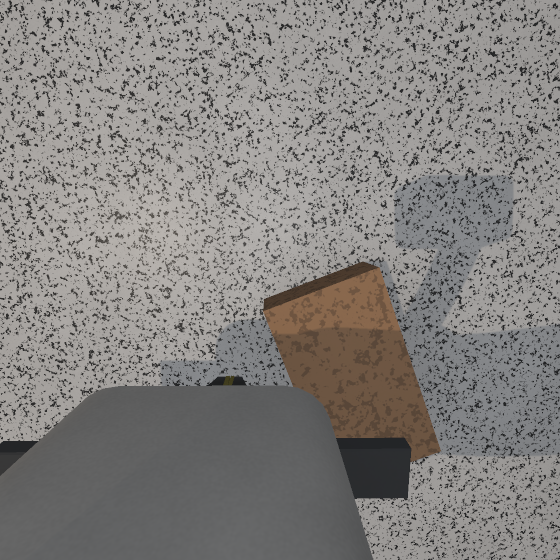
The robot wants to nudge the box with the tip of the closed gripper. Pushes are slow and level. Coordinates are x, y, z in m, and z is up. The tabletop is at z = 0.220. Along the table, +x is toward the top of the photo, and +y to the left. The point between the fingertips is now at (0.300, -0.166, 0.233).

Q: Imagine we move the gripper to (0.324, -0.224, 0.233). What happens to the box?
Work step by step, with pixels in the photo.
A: The push goes from (230, 380) to (355, 328).
In the photo, it goes mostly right.
The center of mass is at (349, 371).
The push's line passes above the center of mass.
Pushing right, above the center of mass, turns it clockwise.
Answer: It slides, and turns clockwise by about 40° (seen from above).

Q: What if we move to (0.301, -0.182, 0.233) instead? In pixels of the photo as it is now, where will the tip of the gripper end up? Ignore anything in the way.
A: (263, 377)
